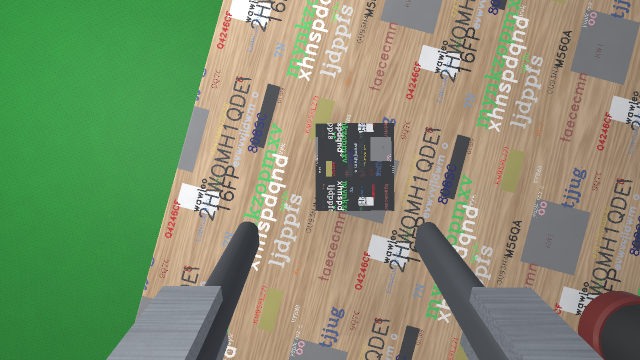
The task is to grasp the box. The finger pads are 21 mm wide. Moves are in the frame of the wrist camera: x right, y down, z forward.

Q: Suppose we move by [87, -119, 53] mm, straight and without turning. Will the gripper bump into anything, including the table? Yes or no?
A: No
